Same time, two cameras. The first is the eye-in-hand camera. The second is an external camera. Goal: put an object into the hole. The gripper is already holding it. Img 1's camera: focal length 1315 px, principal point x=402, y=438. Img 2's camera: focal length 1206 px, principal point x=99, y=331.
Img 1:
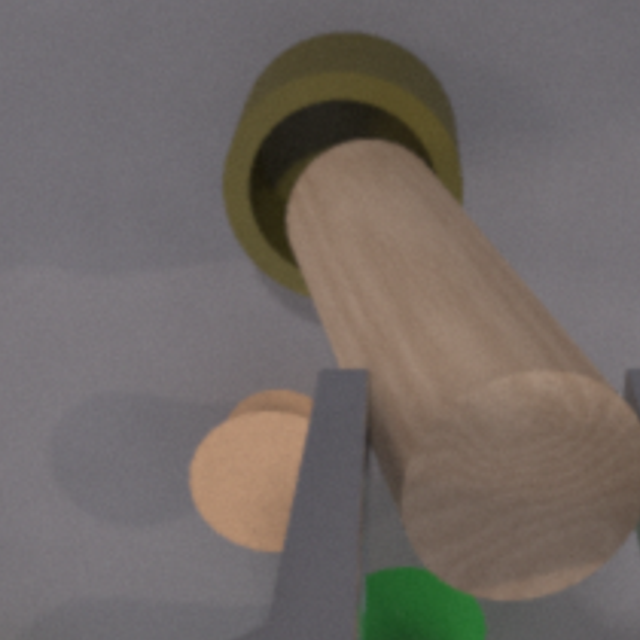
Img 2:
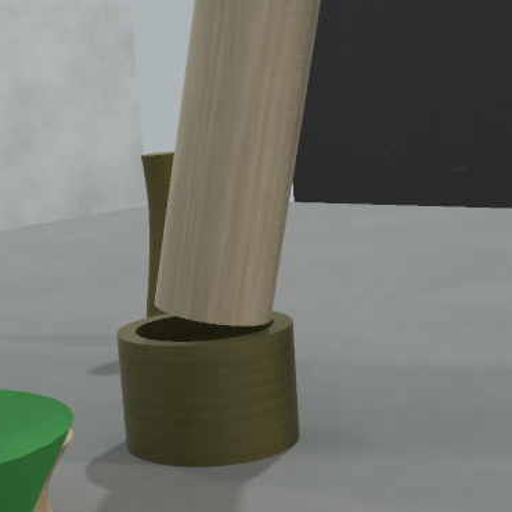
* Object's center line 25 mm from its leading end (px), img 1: x=394, y=265
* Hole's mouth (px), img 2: x=204, y=326
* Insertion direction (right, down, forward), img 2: [0.09, 0.98, 0.20]
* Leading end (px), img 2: x=212, y=310
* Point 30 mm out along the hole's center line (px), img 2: x=194, y=199
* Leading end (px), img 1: x=366, y=218
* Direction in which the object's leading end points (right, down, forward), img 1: [-0.20, -0.43, 0.88]
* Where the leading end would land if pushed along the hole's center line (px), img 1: x=366, y=209
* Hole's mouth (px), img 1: x=342, y=193

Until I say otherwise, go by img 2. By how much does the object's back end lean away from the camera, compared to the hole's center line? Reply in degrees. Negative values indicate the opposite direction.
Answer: -1.4
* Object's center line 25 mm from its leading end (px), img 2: x=227, y=204

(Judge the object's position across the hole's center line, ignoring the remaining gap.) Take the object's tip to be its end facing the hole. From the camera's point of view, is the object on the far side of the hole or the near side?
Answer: The near side

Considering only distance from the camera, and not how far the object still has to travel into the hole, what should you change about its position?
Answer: Move it farther from the camera
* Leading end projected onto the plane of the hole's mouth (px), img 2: x=213, y=329

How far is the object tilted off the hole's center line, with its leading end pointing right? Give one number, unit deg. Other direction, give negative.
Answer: -12.0

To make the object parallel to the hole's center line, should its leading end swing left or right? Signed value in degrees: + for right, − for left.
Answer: 12.0
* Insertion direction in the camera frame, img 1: [0.00, -0.51, 0.86]
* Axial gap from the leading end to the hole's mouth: 4 mm
